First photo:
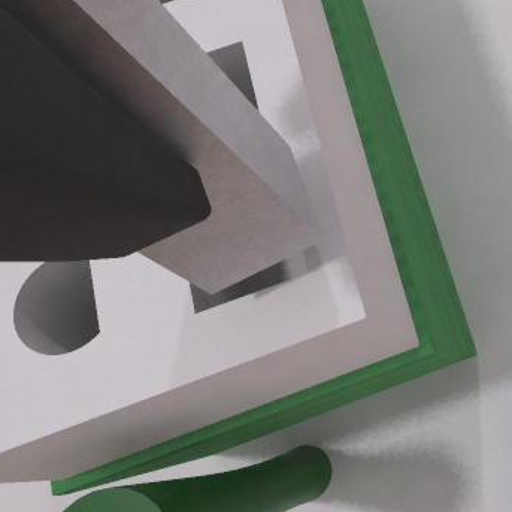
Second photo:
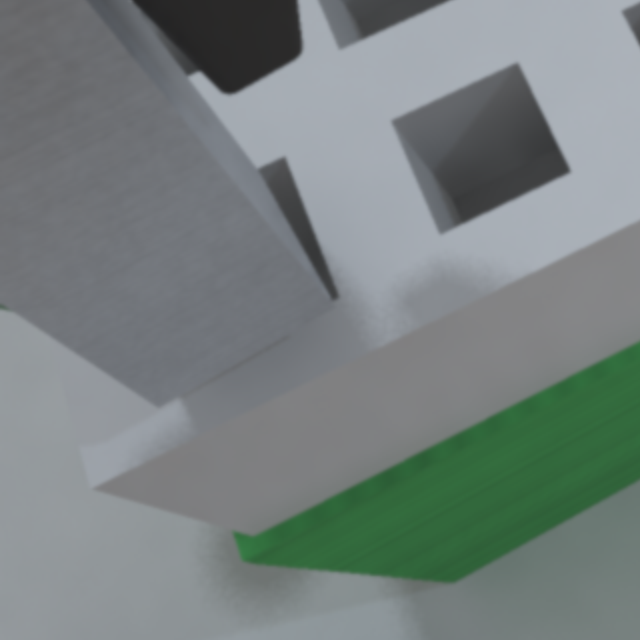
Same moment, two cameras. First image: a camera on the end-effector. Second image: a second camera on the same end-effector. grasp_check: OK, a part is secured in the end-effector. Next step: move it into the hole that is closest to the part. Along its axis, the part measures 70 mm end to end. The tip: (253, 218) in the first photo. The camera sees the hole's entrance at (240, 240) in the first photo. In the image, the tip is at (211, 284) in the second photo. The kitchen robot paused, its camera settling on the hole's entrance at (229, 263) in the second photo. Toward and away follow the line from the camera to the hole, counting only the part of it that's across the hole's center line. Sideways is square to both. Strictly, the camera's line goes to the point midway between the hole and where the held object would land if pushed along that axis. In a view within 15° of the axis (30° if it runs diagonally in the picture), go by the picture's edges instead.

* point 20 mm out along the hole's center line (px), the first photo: (183, 209)
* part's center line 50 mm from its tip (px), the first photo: (59, 57)
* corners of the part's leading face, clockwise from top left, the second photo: (92, 262), (256, 175), (331, 307), (162, 403)
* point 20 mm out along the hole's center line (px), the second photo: (139, 198)
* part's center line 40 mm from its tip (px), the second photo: (27, 105)
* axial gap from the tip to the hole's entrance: 8 mm
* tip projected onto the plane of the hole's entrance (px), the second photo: (243, 306)
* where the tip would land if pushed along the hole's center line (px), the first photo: (271, 230)
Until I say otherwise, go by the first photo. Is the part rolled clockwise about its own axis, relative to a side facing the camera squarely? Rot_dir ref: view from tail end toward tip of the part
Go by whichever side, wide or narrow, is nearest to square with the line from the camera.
yes
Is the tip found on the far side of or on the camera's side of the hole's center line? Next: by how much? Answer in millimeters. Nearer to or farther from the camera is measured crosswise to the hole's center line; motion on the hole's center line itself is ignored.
camera's side, 4 mm
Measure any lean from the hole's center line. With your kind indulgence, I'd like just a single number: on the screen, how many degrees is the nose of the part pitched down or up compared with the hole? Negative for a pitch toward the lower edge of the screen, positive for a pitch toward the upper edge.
-4.0°
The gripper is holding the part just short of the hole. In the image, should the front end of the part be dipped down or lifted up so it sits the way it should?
up
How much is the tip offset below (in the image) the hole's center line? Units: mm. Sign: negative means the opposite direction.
-4
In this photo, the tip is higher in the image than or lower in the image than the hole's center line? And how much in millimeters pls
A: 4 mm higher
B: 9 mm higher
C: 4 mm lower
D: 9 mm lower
A
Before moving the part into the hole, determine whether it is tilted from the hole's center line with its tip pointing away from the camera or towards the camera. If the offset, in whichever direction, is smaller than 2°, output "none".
towards
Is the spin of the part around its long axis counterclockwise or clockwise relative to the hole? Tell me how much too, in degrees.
counterclockwise, 7.3°
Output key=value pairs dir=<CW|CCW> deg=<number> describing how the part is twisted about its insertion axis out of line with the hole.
dir=CCW deg=7.3
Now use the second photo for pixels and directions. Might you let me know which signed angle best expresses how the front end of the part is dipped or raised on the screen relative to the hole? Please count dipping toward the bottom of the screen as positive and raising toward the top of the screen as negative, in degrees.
+5.1°
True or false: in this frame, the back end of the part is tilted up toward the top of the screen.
True
